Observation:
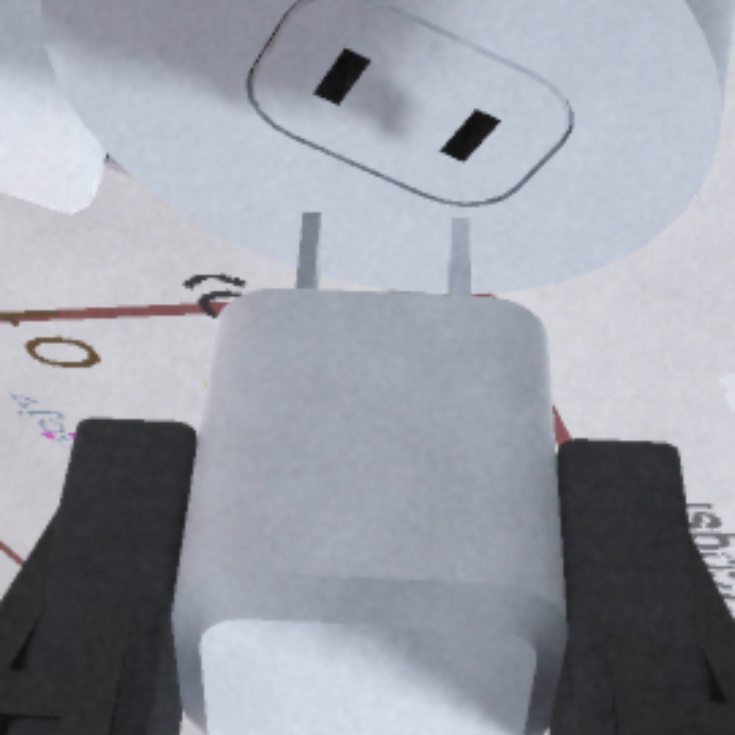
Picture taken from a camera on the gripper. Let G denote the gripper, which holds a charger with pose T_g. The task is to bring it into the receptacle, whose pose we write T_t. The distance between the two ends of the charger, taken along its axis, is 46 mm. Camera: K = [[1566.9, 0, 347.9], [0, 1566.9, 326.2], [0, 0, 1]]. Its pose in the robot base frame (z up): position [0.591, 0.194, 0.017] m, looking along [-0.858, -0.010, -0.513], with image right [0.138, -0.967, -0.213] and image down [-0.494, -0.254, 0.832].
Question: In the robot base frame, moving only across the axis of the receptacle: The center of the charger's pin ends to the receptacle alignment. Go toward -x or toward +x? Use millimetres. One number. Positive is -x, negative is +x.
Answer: -4.6
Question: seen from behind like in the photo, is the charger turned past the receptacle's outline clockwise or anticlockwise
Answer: anticlockwise
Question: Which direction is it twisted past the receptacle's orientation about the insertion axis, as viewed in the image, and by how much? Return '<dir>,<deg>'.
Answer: counterclockwise,24
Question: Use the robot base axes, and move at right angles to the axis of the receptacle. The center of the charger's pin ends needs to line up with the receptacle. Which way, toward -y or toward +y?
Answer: +y
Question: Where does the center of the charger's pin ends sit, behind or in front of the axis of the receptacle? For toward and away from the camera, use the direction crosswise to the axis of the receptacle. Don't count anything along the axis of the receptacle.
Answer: behind
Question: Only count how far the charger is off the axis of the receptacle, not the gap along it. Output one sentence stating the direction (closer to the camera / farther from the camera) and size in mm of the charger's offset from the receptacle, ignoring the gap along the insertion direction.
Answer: The charger is 4.6 mm farther from the camera.
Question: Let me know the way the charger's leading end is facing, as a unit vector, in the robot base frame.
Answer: [-0.26, 0.13, -0.96]
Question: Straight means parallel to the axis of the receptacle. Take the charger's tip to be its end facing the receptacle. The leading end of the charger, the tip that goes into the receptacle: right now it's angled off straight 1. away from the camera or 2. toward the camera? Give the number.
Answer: 1
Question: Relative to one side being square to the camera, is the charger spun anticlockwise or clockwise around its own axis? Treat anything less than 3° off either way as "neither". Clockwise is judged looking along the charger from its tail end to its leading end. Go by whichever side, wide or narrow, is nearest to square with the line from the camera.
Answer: neither
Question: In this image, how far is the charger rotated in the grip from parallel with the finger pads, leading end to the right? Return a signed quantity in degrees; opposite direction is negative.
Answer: 0
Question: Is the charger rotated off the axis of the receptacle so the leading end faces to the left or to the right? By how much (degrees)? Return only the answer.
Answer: 8° left
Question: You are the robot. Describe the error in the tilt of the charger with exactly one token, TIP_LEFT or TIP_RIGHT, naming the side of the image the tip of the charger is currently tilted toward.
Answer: TIP_LEFT
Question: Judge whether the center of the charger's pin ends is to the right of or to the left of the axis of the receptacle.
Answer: right
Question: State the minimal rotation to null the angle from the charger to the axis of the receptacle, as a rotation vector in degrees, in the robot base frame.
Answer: [-7, -15, 0]
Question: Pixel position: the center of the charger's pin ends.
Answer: (385, 239)
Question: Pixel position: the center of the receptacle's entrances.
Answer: (406, 107)
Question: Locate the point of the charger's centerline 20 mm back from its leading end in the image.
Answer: (378, 409)
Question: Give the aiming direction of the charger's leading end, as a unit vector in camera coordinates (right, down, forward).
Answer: [0.04, -0.70, 0.71]
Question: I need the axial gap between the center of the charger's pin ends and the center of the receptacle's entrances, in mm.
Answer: 11.1
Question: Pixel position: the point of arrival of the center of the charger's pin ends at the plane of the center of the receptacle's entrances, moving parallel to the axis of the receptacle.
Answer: (409, 141)
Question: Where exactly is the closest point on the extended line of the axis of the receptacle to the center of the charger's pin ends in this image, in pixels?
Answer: (380, 207)
